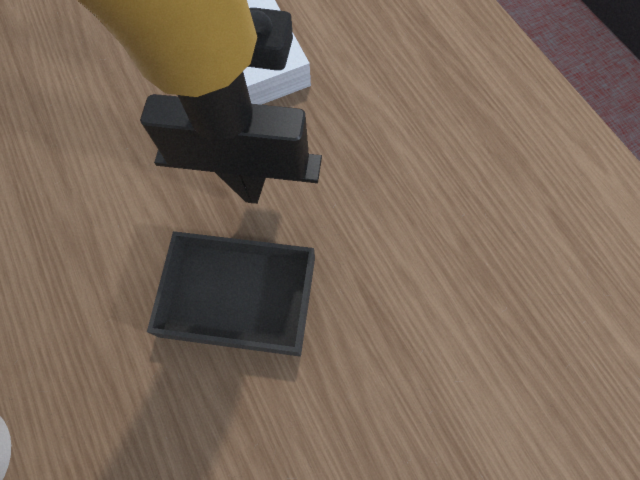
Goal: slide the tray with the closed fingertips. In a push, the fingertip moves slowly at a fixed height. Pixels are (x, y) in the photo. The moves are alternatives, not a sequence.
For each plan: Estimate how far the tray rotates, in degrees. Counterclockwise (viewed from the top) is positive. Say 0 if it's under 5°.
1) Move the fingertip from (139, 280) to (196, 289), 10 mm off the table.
0
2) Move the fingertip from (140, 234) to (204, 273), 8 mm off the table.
0
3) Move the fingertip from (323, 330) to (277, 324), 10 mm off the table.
-7
